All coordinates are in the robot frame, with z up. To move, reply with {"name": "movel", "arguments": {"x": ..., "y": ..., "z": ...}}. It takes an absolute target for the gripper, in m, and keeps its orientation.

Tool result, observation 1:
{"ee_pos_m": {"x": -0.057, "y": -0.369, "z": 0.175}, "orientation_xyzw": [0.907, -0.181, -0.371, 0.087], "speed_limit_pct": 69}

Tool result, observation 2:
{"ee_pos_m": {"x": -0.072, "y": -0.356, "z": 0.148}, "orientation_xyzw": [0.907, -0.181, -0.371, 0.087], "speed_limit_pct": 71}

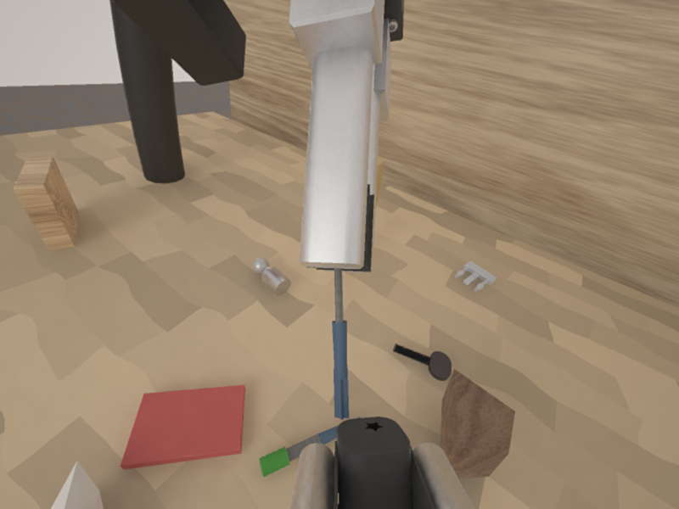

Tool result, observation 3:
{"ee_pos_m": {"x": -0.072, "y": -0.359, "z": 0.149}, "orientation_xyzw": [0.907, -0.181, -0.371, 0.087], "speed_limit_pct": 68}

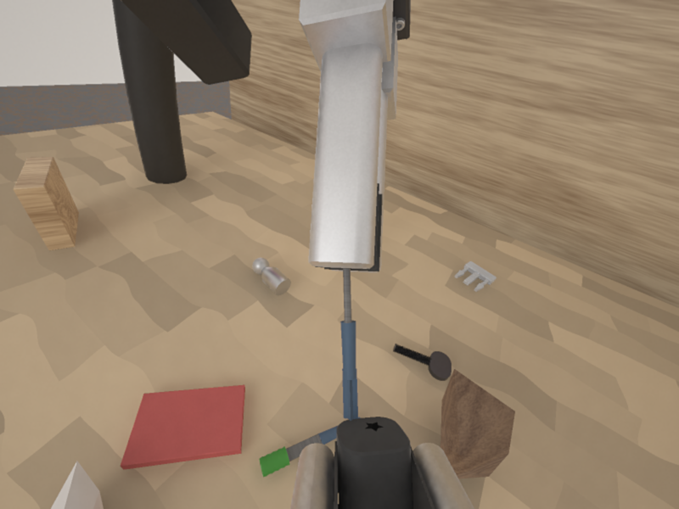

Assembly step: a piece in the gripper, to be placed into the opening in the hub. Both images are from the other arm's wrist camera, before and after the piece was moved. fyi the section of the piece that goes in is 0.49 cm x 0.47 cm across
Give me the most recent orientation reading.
[0.907, -0.181, -0.371, 0.087]

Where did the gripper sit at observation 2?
{"x": -0.072, "y": -0.356, "z": 0.148}
